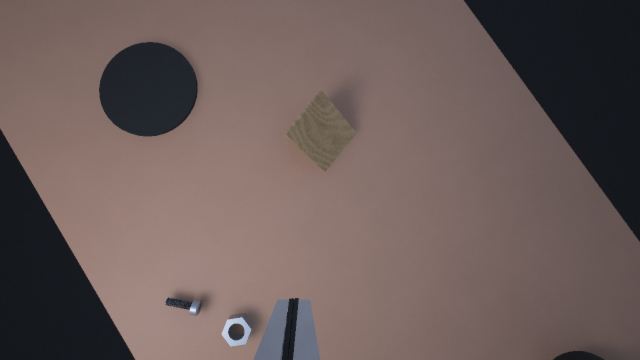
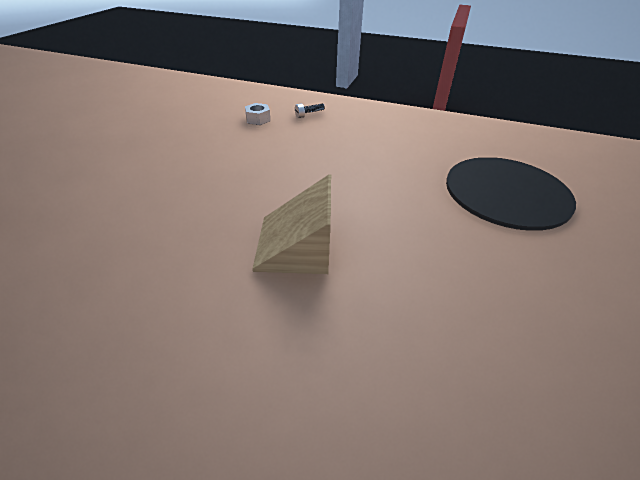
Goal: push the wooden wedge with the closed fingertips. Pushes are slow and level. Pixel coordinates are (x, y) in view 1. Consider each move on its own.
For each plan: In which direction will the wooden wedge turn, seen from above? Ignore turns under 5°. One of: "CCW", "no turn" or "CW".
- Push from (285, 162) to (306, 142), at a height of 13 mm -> no turn
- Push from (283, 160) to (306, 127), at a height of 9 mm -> CW
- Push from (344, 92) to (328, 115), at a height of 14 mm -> no turn
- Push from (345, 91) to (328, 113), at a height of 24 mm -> no turn
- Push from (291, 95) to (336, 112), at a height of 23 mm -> CW
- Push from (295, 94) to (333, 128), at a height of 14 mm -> CW
